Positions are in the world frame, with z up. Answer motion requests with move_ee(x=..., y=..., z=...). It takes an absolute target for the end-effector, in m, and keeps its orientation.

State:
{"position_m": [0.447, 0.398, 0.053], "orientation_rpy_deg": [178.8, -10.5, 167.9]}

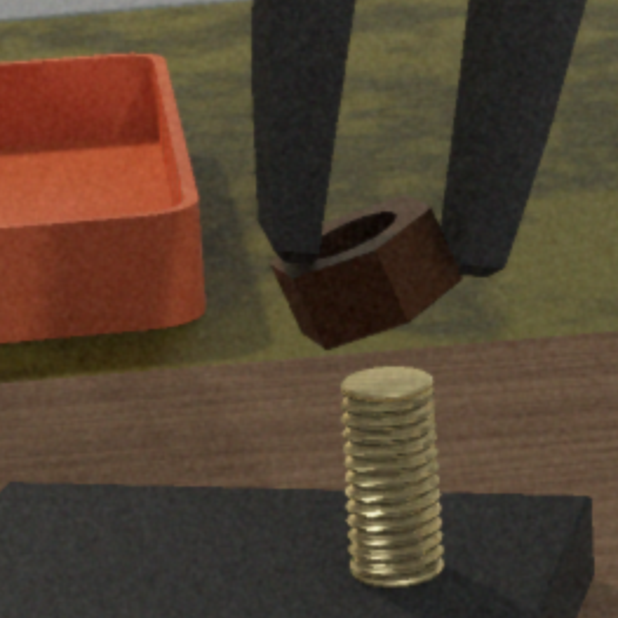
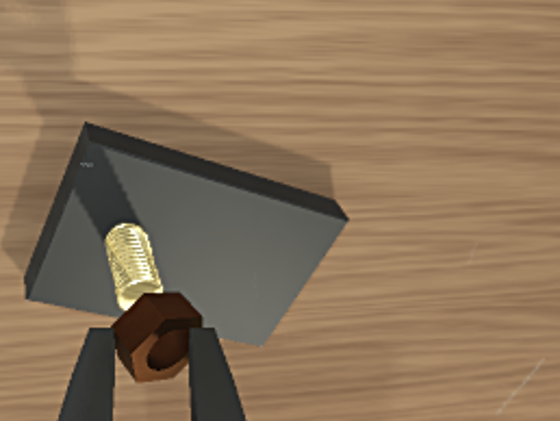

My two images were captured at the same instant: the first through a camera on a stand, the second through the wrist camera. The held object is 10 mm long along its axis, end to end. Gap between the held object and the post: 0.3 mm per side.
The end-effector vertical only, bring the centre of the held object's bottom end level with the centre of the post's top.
move_ee(x=0.447, y=0.398, z=0.044)

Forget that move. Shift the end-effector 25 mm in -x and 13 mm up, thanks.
move_ee(x=0.422, y=0.398, z=0.066)
